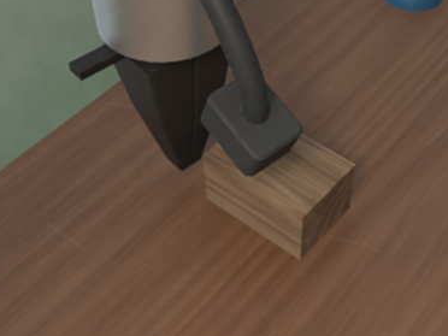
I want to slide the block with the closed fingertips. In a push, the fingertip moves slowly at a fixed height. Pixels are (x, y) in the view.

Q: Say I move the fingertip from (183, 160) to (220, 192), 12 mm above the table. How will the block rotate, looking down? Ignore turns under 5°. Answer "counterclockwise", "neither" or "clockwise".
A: counterclockwise
